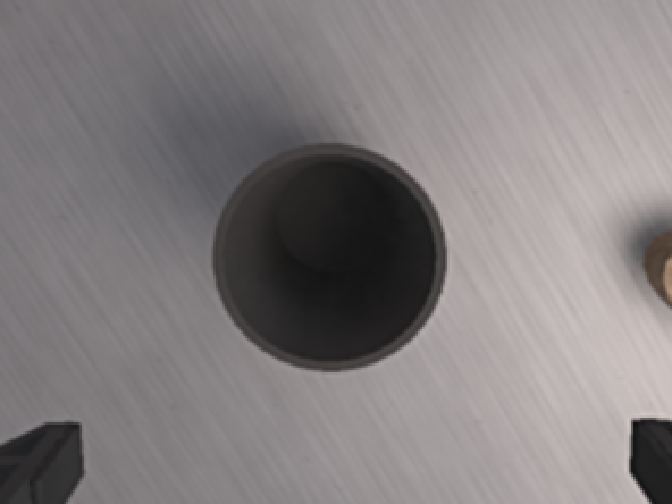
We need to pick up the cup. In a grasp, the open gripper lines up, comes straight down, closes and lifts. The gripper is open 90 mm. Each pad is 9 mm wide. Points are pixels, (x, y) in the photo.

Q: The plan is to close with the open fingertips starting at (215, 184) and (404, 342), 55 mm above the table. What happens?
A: It's held firmly, and lifts cleanly.
